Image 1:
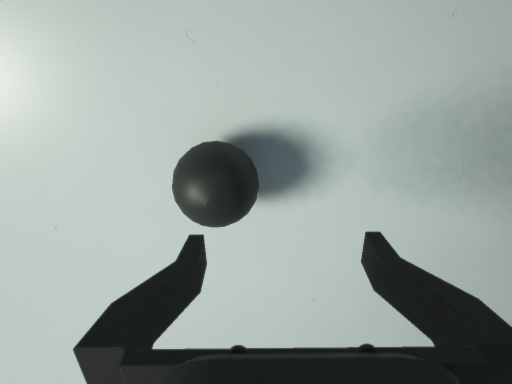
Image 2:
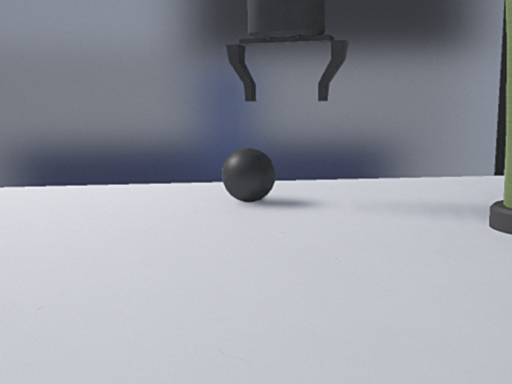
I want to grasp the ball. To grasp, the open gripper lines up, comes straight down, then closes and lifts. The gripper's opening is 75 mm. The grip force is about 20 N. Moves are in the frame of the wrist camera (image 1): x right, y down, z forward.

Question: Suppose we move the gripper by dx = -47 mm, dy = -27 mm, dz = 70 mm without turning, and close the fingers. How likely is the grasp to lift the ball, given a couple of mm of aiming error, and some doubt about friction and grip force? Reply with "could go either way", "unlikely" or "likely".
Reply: likely

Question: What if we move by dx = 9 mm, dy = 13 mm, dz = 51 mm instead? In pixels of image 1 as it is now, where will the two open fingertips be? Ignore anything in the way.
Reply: [231, 255] and [349, 253]

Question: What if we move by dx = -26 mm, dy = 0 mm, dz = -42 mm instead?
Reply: [112, 271] and [328, 268]

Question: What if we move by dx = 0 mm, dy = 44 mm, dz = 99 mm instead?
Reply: [225, 282] and [320, 281]
